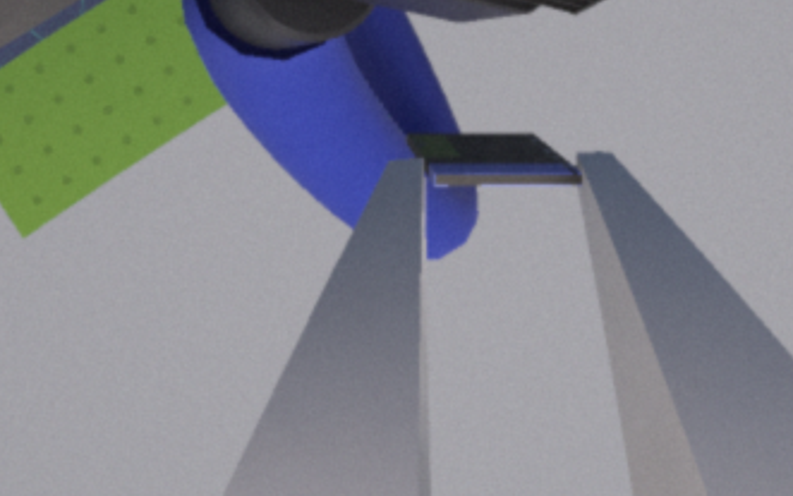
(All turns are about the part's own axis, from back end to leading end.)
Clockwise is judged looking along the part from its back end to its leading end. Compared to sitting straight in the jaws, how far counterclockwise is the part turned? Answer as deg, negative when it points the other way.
-5
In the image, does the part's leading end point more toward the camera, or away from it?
away
